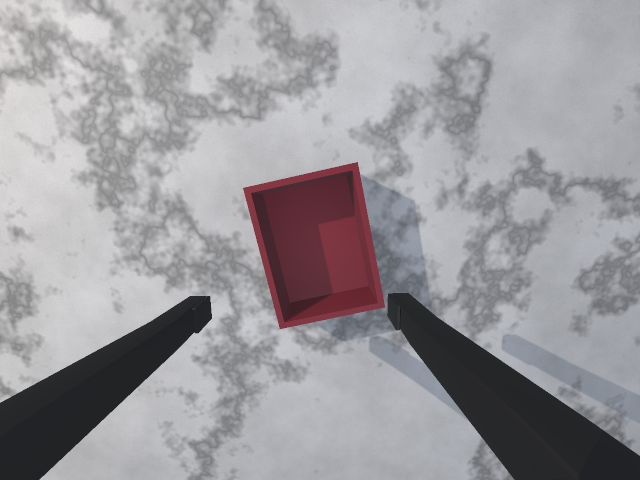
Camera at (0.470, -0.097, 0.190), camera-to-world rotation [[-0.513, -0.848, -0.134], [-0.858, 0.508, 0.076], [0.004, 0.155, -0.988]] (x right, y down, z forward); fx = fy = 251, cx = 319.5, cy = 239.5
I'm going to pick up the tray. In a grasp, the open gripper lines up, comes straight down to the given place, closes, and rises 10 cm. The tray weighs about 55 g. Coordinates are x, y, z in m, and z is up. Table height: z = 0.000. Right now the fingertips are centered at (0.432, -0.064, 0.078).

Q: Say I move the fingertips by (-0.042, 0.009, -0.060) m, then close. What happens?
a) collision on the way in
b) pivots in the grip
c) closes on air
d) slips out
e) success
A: c
